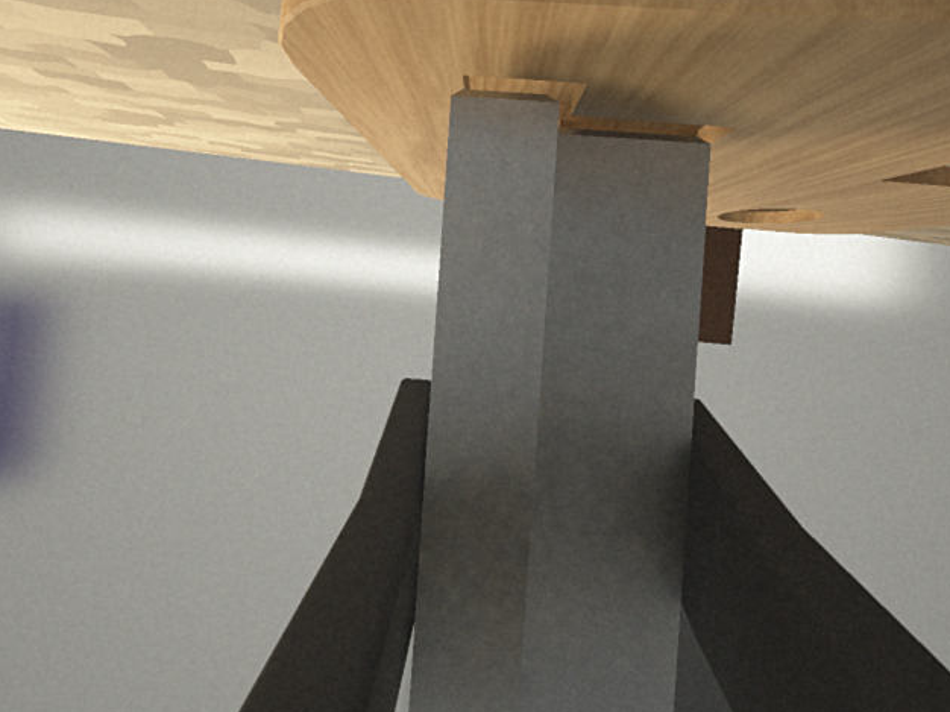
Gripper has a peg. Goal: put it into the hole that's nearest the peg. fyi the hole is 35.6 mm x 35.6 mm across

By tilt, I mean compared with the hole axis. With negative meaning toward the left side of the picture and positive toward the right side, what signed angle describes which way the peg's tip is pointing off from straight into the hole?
-2°
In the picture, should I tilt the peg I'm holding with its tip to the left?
No
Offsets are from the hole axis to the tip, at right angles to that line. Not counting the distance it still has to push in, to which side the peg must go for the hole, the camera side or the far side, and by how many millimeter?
To the far side, 6.1 mm.
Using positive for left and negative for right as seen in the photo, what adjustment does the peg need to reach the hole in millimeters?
-2.4 mm
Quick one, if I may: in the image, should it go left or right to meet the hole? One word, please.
right
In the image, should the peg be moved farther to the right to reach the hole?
Yes
